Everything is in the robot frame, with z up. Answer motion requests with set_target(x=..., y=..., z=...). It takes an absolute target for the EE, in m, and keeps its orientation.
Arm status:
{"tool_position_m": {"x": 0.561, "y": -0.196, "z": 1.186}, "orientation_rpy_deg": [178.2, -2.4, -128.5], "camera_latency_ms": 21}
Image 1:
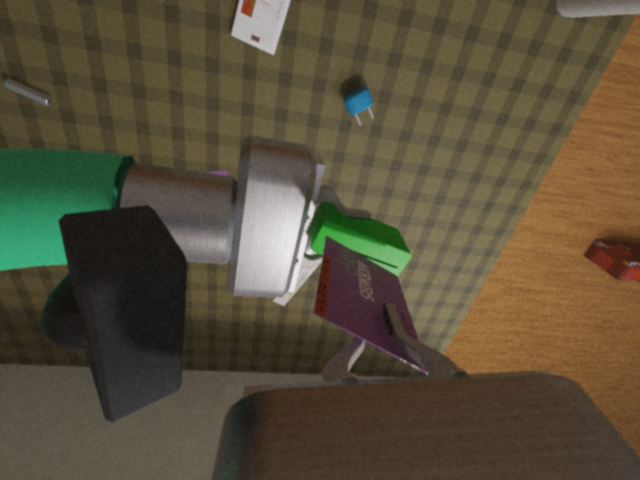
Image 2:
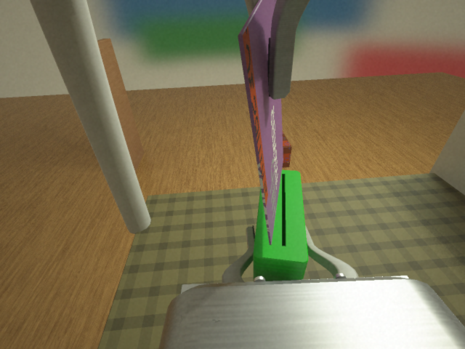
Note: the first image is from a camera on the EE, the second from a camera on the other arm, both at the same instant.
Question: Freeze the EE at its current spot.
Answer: set_target(x=0.561, y=-0.196, z=1.186)
